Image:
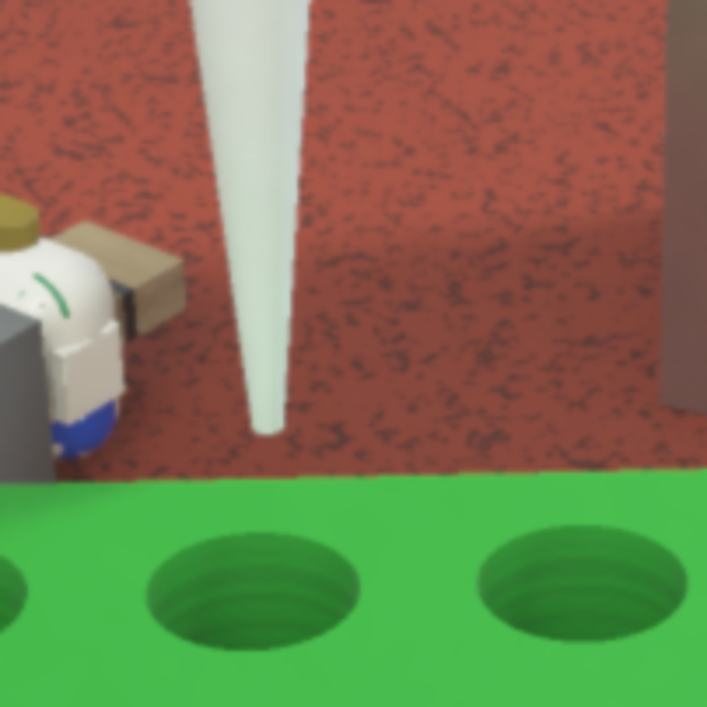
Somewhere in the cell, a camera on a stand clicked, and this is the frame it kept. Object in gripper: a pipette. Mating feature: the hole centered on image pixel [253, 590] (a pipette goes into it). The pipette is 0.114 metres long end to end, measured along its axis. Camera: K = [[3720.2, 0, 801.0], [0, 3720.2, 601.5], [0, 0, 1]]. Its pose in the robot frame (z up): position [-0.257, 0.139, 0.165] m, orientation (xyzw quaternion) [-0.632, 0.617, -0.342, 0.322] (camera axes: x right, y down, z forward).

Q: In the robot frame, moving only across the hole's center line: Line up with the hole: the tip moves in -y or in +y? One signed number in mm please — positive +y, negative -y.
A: -1.1
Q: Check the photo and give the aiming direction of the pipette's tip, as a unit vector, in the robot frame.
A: [0.01, 0.01, -1.00]
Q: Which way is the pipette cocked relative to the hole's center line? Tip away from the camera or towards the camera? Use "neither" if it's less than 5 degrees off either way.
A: neither
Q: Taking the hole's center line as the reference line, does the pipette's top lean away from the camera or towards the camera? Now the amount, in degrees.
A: towards, 0.4 degrees
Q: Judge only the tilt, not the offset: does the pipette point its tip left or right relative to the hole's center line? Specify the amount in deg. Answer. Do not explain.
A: left, 0.5 degrees
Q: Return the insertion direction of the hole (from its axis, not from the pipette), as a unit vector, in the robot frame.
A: [0.00, 0.00, -1.00]
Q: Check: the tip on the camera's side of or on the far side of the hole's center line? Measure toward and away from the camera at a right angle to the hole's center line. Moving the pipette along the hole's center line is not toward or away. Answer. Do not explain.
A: far side
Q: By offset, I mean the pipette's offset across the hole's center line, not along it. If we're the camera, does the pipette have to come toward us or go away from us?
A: toward us
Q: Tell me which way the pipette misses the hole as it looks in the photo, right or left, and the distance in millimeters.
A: Right, 1.3 millimeters
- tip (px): (267, 426)
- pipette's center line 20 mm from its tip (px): (254, 110)
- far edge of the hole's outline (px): (250, 532)
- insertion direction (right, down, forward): [-0.04, 0.83, 0.56]
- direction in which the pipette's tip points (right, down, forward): [-0.05, 0.82, 0.56]
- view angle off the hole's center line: 56.2 degrees
